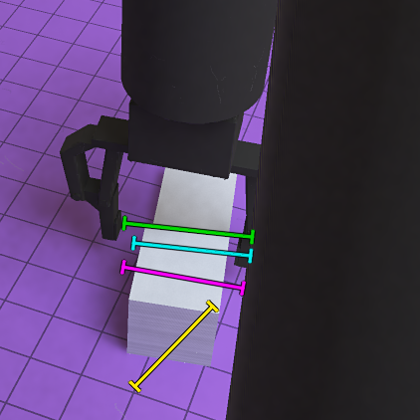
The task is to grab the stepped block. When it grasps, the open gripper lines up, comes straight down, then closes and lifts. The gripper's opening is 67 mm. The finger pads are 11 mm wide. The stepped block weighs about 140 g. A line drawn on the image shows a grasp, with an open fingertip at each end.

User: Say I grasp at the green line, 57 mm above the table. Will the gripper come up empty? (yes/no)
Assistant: yes
